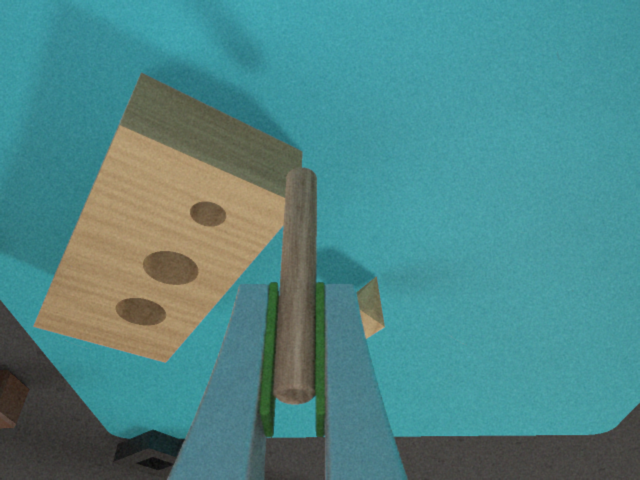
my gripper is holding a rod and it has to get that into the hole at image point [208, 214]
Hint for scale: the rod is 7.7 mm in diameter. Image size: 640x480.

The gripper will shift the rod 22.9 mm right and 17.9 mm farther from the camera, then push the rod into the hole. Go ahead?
Not yet. That move goes the wrong way. Move the rod 22.9 mm left and 17.9 mm farther from the camera. Then slide it straight in.
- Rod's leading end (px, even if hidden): (301, 177)
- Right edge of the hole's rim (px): (226, 216)
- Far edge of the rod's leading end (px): (299, 186)
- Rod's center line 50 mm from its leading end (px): (295, 354)
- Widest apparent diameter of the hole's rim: 37 px
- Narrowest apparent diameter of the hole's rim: 24 px
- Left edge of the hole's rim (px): (189, 212)
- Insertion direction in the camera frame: [0.00, -0.75, 0.66]
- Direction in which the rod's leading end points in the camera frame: [0.00, -0.75, 0.66]
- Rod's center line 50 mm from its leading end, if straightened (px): (295, 354)
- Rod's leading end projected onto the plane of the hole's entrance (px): (301, 176)
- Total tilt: 0°
